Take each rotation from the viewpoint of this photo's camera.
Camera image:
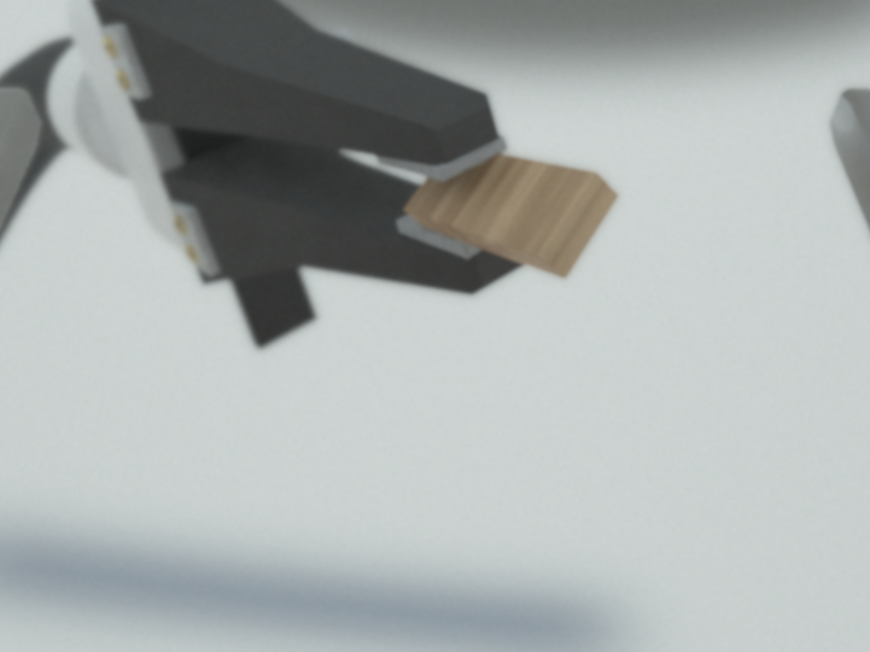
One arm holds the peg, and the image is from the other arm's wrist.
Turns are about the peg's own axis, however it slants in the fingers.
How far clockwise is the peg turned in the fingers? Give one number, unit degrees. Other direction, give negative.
-30
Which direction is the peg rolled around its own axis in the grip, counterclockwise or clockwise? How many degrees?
30° counterclockwise
